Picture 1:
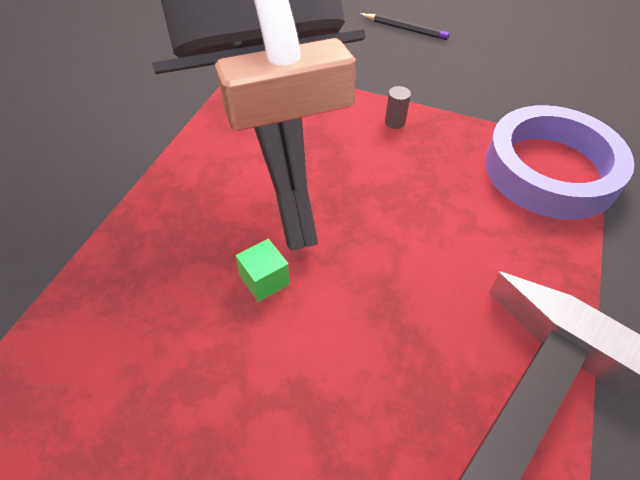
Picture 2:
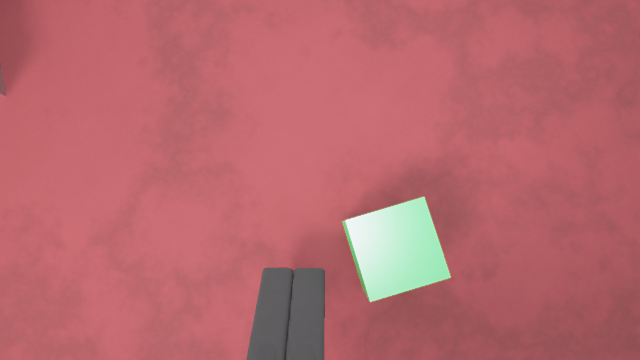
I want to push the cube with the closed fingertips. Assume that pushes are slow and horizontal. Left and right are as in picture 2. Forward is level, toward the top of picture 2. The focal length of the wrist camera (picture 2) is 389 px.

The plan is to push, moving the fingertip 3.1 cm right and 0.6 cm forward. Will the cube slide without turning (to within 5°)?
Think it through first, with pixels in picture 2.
The push goes from (294, 286) to (392, 267).
In picture 2, it goes mostly right.
The center of mass is at (390, 246).
The push's line passes below the center of mass.
Pushing right, below the center of mass, turns it counterclockwise.
Answer: No.

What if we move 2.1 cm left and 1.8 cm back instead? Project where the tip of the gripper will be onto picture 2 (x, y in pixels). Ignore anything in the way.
(227, 346)

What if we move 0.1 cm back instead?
(294, 290)
